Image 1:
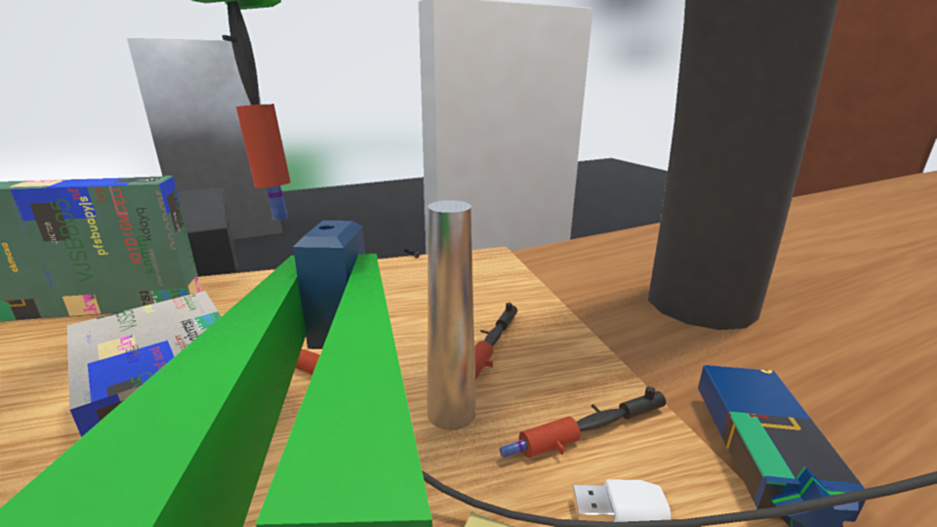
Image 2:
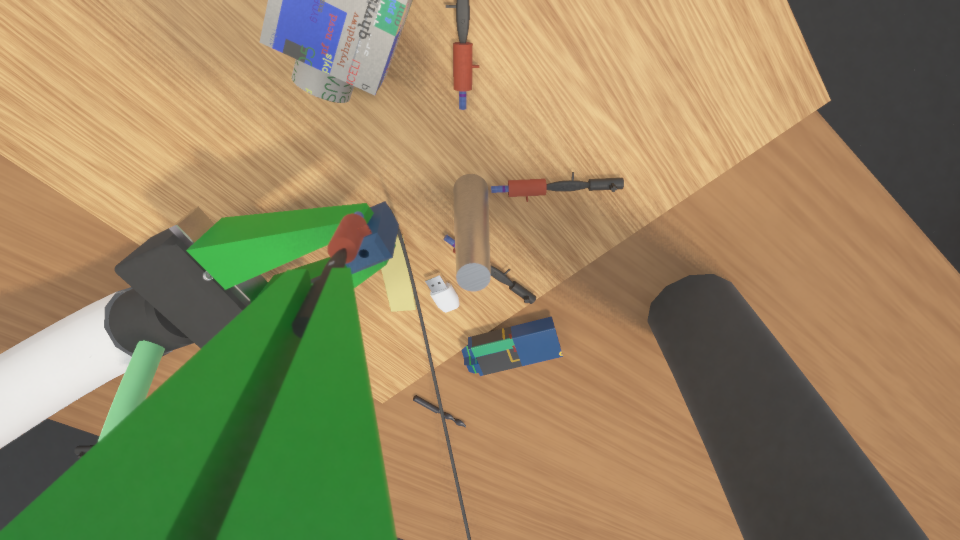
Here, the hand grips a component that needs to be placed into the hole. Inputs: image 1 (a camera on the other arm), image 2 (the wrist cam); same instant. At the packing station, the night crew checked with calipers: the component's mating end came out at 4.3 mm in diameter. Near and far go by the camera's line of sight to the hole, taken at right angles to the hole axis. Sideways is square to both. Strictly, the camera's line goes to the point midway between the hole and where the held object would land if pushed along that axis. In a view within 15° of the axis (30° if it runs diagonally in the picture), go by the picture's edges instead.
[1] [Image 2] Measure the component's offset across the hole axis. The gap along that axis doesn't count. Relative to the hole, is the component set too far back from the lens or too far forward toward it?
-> Too far forward toward the lens, 18 mm.
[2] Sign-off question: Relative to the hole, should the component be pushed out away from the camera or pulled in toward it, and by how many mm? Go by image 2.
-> Out away from the camera, 18 mm
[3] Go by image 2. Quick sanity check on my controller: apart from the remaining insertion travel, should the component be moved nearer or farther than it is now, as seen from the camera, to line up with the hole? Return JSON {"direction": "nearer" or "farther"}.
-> {"direction": "farther"}
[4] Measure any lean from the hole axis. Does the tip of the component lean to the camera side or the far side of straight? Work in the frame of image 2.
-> It leans to the far side, by 4.8°.
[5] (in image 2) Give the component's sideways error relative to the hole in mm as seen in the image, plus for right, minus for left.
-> -7 mm
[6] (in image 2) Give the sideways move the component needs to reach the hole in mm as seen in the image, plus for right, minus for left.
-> +7 mm
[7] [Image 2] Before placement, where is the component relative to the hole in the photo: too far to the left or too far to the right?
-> It's too far to the left.
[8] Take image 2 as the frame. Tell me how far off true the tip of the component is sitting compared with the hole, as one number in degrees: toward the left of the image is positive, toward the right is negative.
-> -2.3°
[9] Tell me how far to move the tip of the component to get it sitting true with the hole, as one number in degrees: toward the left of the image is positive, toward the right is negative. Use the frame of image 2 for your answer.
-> 2.3°
